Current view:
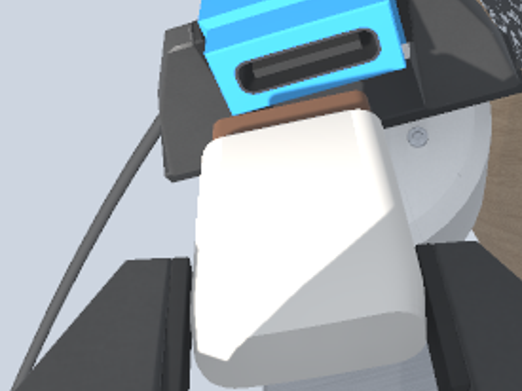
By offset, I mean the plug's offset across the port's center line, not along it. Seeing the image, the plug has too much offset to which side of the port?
The left

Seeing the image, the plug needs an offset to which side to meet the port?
The right

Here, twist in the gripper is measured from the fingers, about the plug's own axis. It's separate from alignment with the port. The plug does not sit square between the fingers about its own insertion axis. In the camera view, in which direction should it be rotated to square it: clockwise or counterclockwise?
Clockwise

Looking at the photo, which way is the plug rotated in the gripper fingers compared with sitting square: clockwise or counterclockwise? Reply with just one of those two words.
counterclockwise

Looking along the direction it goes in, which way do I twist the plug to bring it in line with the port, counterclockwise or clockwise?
Twist it 5.0° counterclockwise.

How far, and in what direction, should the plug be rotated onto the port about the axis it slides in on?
5.0 degrees counterclockwise

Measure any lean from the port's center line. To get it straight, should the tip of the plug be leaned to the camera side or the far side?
Lean it 1.8° to the camera side.
